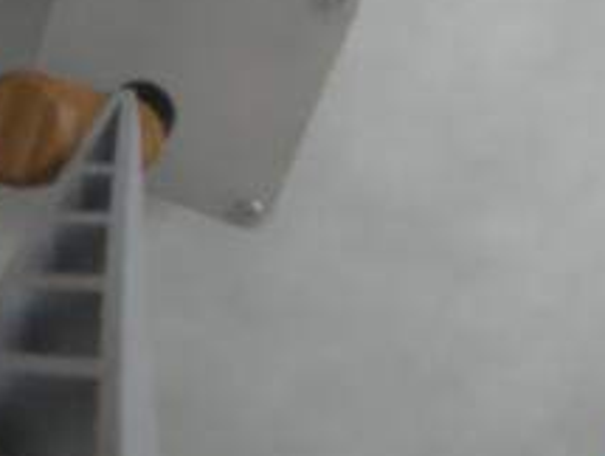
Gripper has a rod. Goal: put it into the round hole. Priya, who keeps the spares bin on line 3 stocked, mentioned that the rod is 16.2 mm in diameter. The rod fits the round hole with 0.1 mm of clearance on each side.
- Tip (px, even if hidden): (128, 137)
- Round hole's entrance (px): (141, 114)
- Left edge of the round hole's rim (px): (107, 115)
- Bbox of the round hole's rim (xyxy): [107, 80, 176, 148]
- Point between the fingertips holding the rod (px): (67, 112)
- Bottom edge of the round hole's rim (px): (143, 148)
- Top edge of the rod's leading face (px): (128, 107)
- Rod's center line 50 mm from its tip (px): (43, 131)
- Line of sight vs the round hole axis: 19 degrees
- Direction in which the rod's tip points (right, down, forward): [0.00, 0.02, 1.00]
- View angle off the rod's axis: 15 degrees
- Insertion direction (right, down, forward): [-0.02, -0.28, 0.96]
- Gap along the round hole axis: 14.9 mm
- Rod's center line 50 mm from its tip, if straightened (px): (55, 234)
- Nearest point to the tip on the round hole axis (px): (127, 132)
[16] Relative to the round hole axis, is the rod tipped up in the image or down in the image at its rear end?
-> Up
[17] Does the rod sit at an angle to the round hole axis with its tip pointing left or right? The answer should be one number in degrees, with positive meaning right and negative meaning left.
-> 1
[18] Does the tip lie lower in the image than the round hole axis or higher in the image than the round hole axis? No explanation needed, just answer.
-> Lower
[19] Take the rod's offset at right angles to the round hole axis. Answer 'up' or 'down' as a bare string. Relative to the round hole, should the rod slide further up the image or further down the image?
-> up
